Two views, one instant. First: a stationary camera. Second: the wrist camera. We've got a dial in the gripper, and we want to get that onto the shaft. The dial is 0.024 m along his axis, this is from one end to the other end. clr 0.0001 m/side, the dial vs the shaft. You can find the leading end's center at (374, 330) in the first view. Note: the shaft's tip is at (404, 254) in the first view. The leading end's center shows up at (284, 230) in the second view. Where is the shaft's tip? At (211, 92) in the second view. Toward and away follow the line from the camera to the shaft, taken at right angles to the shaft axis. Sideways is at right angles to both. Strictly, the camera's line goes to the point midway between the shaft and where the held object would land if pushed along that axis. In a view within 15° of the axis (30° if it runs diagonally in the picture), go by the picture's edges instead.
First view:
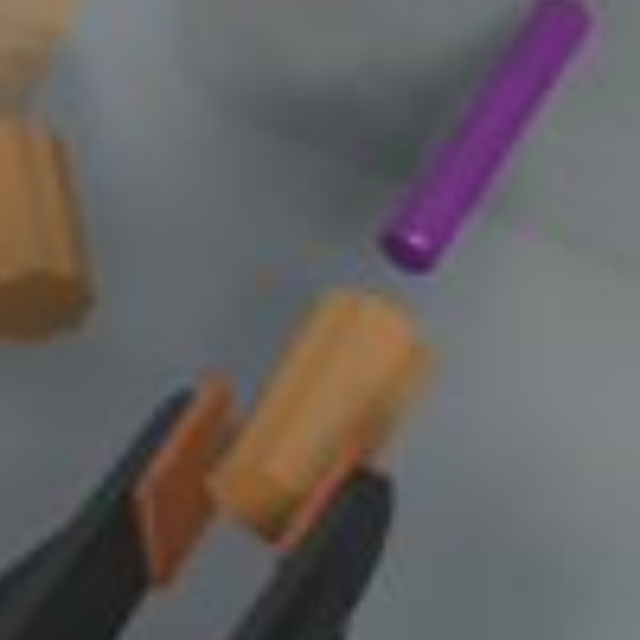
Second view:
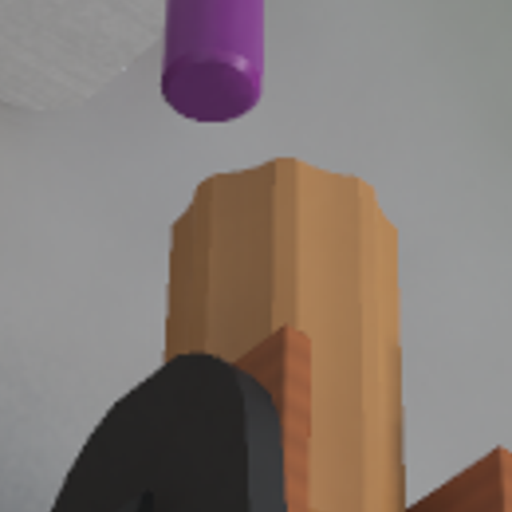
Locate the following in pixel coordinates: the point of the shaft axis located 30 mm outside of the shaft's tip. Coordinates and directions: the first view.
(265, 464)

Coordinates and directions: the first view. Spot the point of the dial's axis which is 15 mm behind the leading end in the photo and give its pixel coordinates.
(306, 441)

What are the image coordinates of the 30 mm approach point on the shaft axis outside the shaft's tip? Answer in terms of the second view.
(194, 474)

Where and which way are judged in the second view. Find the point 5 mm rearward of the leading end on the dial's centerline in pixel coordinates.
(283, 295)

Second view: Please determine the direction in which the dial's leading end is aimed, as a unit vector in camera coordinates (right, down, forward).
[0.00, -0.61, 0.80]

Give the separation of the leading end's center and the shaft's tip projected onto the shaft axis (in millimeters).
12.6

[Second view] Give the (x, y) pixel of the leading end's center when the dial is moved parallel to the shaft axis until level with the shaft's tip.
(285, 84)

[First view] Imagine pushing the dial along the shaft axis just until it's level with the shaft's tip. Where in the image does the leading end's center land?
(430, 244)

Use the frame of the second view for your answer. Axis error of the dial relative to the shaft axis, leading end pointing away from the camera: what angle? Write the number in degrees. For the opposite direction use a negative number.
-2

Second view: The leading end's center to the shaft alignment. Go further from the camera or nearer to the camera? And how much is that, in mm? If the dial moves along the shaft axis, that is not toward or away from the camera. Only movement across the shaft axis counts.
0.9 mm further

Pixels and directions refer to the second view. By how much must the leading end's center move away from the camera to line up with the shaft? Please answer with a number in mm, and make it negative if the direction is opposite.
+0.9
